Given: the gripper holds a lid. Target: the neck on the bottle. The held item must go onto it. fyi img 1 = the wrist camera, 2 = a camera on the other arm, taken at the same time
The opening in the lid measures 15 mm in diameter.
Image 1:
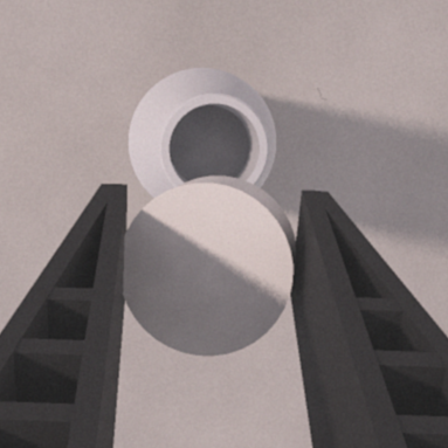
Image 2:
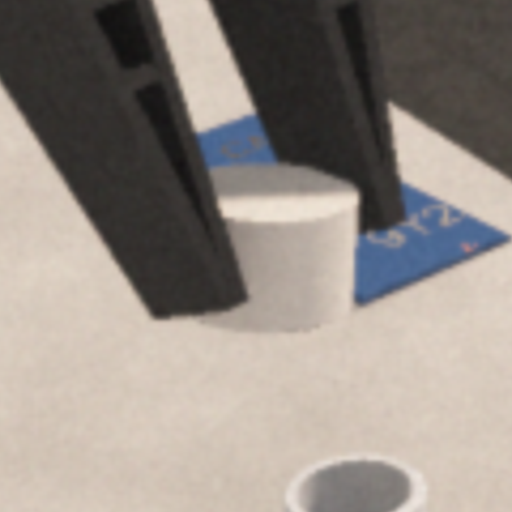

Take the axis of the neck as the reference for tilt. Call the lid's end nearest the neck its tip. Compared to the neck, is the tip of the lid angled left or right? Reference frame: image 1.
Right.
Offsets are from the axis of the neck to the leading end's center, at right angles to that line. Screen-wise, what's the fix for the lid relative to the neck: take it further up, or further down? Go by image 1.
Take it further up on the screen.
